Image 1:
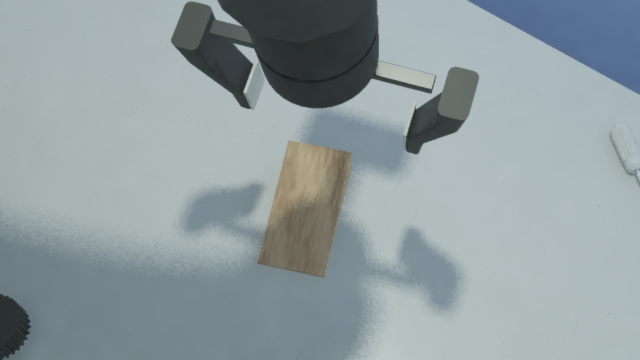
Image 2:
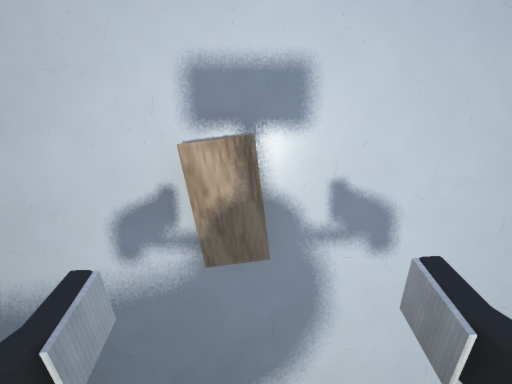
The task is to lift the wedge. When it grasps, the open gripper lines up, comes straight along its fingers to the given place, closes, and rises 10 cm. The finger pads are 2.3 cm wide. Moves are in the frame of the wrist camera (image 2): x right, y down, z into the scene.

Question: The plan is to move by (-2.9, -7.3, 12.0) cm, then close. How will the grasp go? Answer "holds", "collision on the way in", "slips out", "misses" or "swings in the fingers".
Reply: holds

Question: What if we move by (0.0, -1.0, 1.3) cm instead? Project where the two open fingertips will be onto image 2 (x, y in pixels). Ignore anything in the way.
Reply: (125, 257) and (388, 247)
